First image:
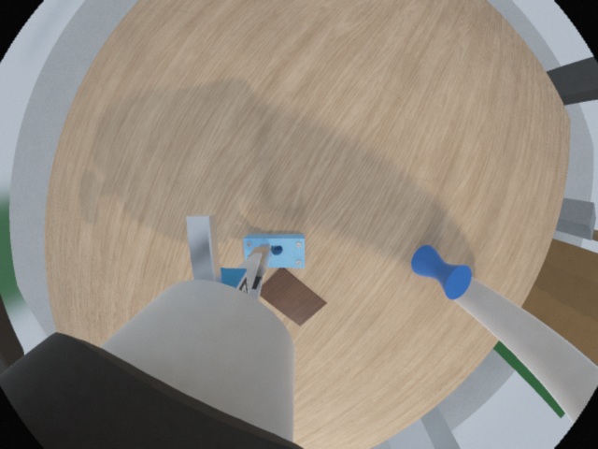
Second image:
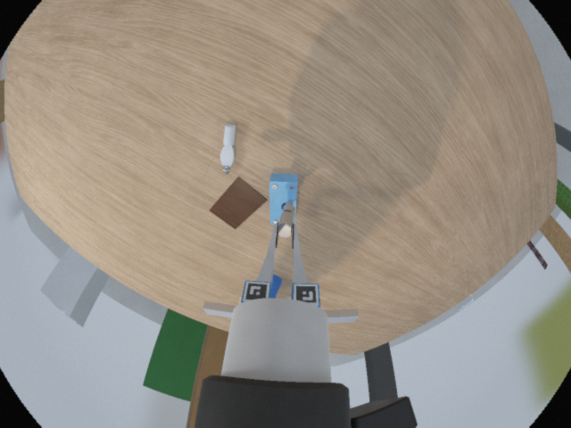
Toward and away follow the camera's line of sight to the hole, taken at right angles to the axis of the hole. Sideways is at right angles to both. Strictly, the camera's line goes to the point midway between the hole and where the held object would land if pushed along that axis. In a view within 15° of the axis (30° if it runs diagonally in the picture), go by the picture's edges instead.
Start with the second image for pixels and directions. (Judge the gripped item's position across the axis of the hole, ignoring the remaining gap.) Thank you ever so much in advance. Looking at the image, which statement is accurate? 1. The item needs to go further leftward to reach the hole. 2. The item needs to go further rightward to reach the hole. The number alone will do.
1
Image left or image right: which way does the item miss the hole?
Image right
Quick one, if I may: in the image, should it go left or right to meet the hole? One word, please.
left
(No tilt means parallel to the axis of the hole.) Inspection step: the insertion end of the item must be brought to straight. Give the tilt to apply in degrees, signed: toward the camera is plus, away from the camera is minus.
2°
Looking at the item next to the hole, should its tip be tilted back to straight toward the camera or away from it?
Its tip should be tilted back toward the camera.
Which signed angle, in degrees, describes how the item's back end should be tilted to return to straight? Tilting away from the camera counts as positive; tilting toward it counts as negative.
+2°
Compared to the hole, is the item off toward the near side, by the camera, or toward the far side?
Toward the near side, 9 mm.
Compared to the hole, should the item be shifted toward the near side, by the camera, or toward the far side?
Toward the far side, 9 mm.
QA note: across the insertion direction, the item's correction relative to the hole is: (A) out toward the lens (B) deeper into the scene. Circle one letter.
B
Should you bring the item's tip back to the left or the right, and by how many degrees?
The left, 6°
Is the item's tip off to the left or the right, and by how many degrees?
The right, 6°
